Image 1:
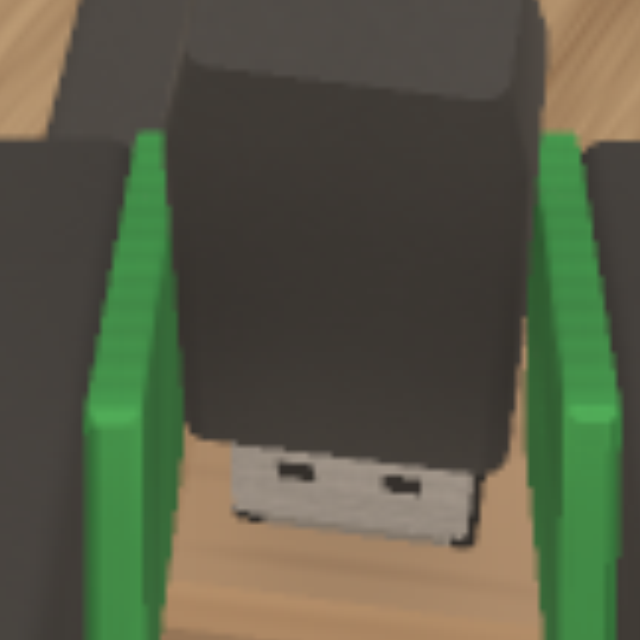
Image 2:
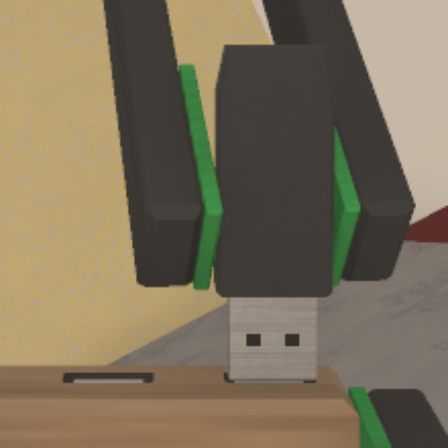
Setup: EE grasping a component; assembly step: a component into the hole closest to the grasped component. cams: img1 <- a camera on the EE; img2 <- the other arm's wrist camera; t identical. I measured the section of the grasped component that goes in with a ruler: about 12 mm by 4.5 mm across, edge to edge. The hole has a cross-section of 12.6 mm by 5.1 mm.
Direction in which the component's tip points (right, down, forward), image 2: [0.00, 0.99, 0.11]
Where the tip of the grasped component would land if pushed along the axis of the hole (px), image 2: (271, 377)
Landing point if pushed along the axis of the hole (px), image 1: (355, 487)
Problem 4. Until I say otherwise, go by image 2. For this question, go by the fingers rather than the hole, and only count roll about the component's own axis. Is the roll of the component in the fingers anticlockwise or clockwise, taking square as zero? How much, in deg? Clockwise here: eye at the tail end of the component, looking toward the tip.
7.9° clockwise
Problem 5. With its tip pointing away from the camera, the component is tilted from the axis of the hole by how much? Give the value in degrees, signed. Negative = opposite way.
0.0
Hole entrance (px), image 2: (269, 377)
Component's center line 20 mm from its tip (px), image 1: (356, 300)
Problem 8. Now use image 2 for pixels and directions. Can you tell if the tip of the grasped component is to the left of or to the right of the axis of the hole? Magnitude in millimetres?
0 mm
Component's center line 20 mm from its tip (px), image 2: (272, 233)
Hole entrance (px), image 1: (359, 488)
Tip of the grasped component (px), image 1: (355, 486)
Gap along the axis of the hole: 0 mm
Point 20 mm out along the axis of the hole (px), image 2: (270, 234)
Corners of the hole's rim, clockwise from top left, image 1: (246, 428), (487, 459), (475, 550), (230, 518)
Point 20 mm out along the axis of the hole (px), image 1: (361, 303)
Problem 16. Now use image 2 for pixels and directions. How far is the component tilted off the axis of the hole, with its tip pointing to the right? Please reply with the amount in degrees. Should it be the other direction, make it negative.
0.0
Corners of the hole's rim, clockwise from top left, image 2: (223, 372), (312, 372), (317, 382), (225, 382)
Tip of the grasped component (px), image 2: (271, 376)
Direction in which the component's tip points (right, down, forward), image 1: [-0.04, 0.64, 0.77]
